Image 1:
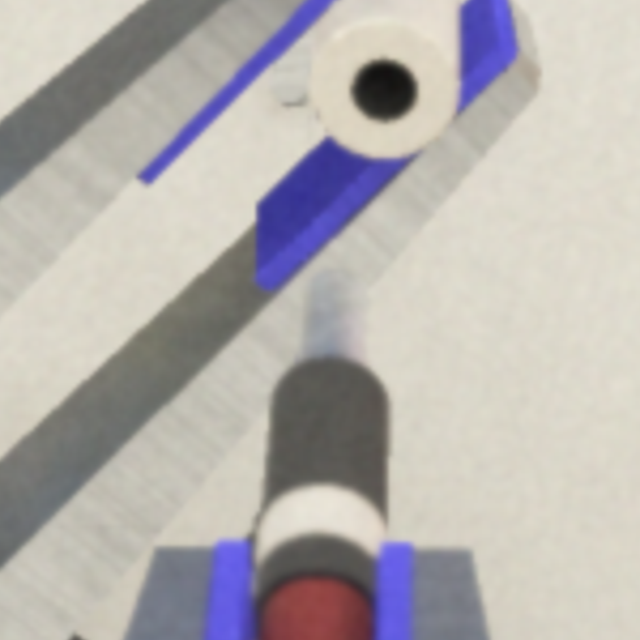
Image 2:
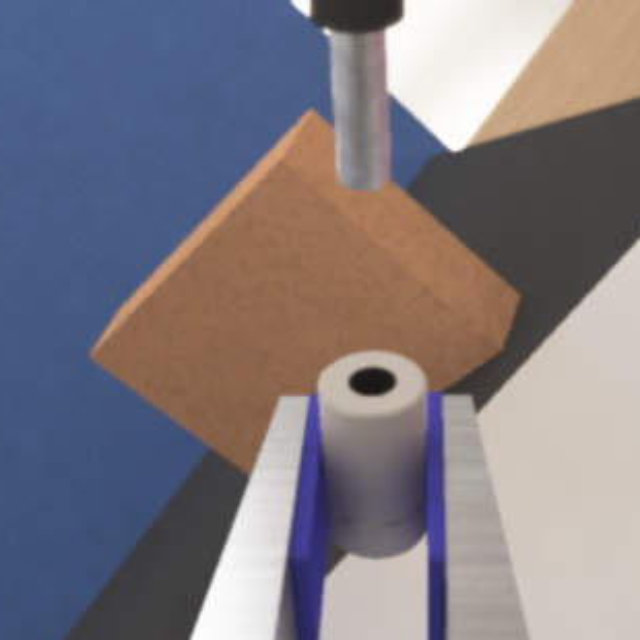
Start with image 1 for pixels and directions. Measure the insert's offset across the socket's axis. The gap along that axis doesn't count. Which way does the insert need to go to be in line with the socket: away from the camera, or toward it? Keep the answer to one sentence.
It needs to go toward the camera.
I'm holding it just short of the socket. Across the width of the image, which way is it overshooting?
To the left.
